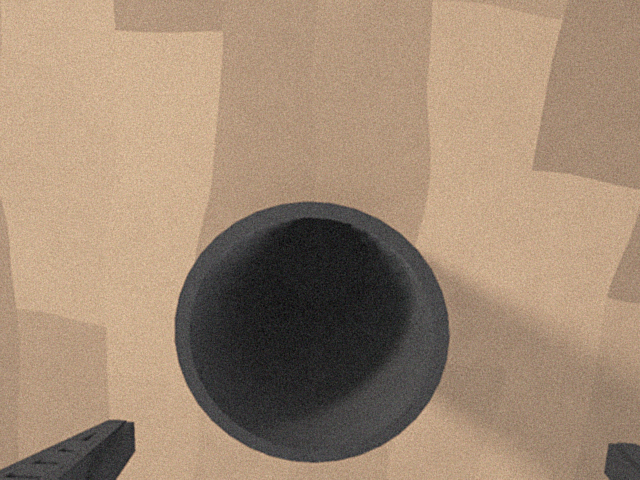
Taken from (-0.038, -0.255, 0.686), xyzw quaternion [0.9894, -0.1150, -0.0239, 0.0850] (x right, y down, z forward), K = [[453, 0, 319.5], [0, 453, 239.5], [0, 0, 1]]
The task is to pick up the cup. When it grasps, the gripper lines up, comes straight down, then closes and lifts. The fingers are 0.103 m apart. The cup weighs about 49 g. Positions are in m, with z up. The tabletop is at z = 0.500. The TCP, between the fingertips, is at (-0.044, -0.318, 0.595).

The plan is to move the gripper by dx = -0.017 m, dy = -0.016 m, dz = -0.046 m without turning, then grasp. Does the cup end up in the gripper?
No.

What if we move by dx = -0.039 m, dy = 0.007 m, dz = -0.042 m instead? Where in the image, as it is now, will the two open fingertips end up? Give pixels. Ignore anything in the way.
(69, 359) and (394, 373)

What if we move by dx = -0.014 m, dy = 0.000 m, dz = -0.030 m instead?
(134, 382) and (491, 397)

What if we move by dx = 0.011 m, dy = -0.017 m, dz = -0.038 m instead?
(238, 404) and (574, 418)

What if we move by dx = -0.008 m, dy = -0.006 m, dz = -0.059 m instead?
(189, 357) and (483, 369)

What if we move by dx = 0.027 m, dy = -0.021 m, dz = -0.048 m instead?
(293, 387) and (608, 400)

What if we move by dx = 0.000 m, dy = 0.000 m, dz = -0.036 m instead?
(187, 364) and (533, 378)
